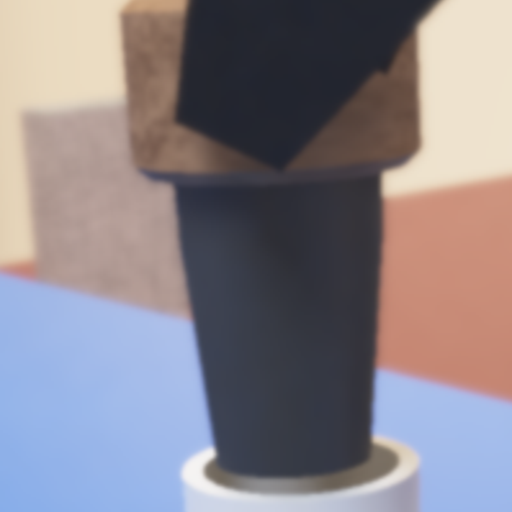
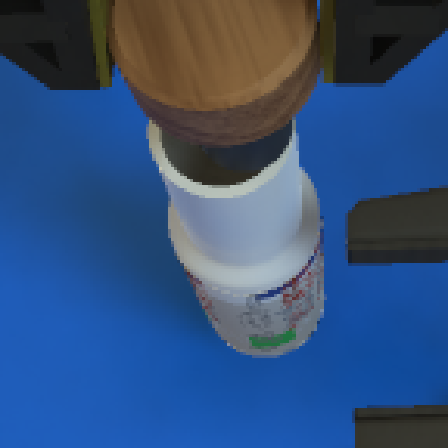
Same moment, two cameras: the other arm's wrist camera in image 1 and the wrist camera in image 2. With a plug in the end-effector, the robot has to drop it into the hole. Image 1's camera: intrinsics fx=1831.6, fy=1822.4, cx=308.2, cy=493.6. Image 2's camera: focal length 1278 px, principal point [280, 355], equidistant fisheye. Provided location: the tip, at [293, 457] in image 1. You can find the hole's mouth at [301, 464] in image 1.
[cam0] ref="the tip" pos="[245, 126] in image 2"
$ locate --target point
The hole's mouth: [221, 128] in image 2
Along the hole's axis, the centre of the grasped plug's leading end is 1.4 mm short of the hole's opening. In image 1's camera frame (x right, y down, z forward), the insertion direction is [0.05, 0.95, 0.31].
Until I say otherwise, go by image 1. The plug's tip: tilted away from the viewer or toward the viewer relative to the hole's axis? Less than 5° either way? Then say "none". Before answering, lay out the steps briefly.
Tip at [293, 457]
20 mm back along its center line: [278, 177]
If it were straight, that would be at [277, 179]
The difference has a component of 1.5 px away from the viewer
At about 2.12 px/mm, that's 1.5 / 2.12 = 0.7 mm
Its tail end leans asin(0.7 / 20) = 2° that way, so its tip points toward the viewer
Final answer: none
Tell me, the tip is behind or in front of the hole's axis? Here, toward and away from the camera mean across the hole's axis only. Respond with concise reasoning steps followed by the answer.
Image 1: tip at [293, 457], hole at [301, 464]
Image 2: tip at [245, 126], hole at [221, 128]
Let g be the gap along the axis, d the offset away from image 1's camera, and s the offset to the right in image 1
s ≈ -0.5 mm
In image 1 it looks 0.5 mm out along the axis: 0.96 g + 0.3 d = 0.5
In image 2 it looks 2.8 mm across the axis (right is positive): -0.98 d + 0.2 s = 2.8
Solving: g = 1.4 mm, d = -3.0 mm
Final answer: In front
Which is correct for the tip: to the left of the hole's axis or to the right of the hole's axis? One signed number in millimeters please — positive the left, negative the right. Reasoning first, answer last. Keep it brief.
Tip at [293, 457], hole at [301, 464]
Gap along the axis ≈ 1.4 mm
Pushed straight in, it lands at [295, 476]
Its miss has a component of 6.8 px to the left
Scale that way ≈ 13.77 px/mm
Offset = 6.8 / 13.77 = 0.5 mm
Final answer: 0.5
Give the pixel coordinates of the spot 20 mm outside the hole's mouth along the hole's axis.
[285, 193]
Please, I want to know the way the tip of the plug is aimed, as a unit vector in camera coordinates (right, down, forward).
[0.05, 0.96, 0.28]
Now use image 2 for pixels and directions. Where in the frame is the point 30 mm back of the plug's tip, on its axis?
[212, 19]
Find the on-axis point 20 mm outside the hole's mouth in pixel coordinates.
[204, 62]
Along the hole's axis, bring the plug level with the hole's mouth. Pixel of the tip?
[246, 130]
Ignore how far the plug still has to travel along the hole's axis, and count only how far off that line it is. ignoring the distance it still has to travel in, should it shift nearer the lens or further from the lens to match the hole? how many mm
further from the lens, 1.0 mm
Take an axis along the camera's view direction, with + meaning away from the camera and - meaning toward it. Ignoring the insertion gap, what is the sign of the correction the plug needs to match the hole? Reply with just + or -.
+
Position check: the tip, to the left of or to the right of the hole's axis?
Right
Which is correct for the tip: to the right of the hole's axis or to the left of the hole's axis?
Right
